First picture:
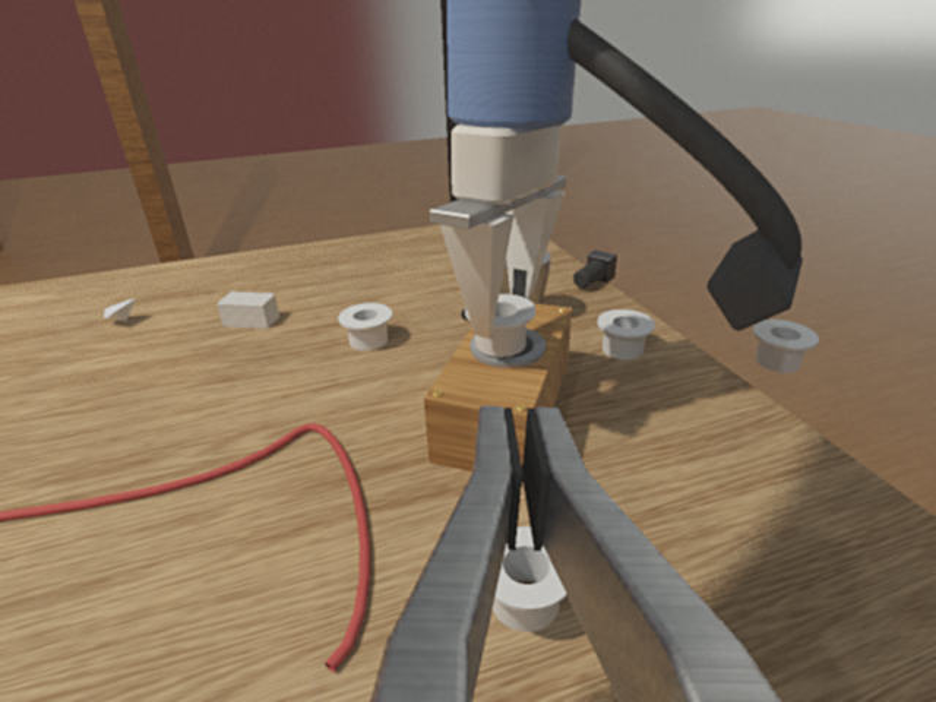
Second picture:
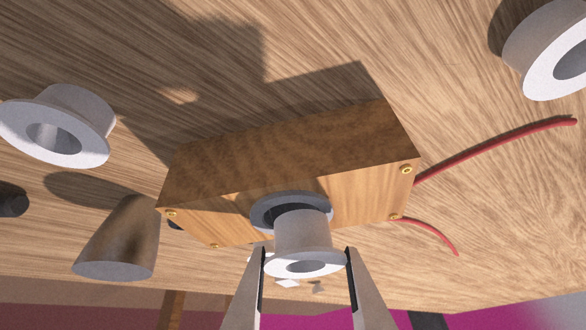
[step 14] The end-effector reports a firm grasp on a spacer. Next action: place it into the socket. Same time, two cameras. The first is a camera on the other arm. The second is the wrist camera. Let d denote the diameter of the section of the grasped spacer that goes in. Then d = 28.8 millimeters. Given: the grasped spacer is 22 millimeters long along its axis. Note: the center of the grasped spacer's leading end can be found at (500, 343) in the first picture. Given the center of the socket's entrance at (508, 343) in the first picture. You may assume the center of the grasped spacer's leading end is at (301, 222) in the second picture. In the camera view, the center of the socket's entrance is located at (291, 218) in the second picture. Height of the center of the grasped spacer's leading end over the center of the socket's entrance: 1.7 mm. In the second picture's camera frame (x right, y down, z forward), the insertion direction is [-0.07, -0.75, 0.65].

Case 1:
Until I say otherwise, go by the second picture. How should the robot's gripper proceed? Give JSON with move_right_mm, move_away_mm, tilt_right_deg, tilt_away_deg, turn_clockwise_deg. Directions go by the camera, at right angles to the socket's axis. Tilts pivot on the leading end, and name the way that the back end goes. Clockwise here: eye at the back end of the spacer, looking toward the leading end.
{"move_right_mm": -4.5, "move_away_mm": -2.5, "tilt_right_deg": 0, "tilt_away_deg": 0, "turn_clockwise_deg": 0}
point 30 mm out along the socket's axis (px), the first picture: (508, 296)
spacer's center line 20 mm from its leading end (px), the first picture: (500, 312)
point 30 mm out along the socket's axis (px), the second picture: (296, 280)
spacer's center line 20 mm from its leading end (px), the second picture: (305, 262)
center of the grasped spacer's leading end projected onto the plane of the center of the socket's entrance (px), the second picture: (300, 219)
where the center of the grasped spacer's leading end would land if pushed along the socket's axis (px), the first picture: (500, 346)
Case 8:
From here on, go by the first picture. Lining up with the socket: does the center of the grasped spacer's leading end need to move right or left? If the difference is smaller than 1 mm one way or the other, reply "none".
right
